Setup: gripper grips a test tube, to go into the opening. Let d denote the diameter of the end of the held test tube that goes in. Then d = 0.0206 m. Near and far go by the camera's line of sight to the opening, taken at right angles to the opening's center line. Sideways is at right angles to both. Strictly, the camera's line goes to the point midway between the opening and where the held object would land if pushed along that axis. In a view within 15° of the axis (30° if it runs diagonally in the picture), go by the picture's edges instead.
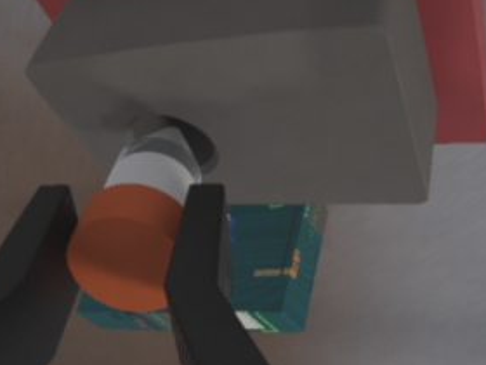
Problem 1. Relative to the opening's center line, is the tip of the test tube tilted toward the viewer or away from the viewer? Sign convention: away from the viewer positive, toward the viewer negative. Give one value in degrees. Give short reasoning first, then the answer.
If it were straight, the test tube would be seen about 56° from end-on
It's seen about 32° from end-on
Its back end leans 56 - 32 = 24° toward the viewer, so its tip points away from the viewer
Answer: 24
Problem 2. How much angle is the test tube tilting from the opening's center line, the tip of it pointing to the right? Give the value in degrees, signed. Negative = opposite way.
-1
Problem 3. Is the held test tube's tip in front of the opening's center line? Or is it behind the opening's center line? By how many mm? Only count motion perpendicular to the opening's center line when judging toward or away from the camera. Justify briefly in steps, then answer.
Tip at x=172, y=135, opening at x=170, y=147
Gap along the axis ≈ 1.2 mm
Pushed straight in, it lands at x=173, y=131
Its miss has a component of 15.5 px toward the viewer
Scale that way ≈ 2.09 px/mm
Offset = 15.5 / 2.09 = 7.4 mm
Answer: In front, 7.4 mm
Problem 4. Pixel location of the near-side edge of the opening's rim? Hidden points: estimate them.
x=179, y=123
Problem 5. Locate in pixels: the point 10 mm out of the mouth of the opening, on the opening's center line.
x=159, y=177
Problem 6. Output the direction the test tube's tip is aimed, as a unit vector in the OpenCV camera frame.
[0.00, -0.59, 0.80]
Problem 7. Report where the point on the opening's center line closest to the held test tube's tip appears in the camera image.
x=169, y=150
